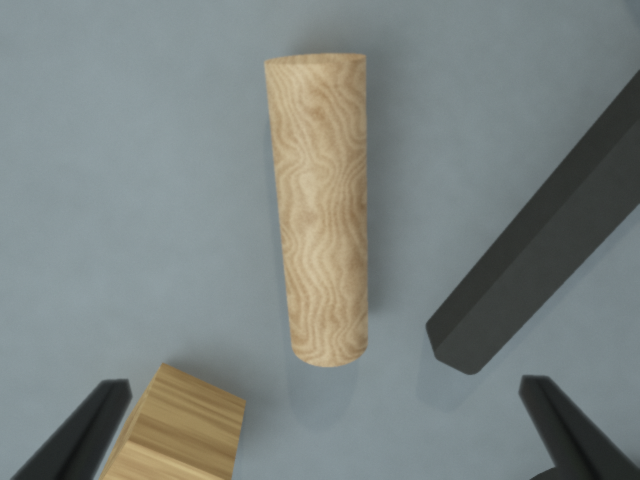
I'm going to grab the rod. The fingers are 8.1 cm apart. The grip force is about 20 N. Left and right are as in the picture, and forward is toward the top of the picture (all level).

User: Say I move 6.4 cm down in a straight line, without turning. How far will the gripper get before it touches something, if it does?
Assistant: All the way
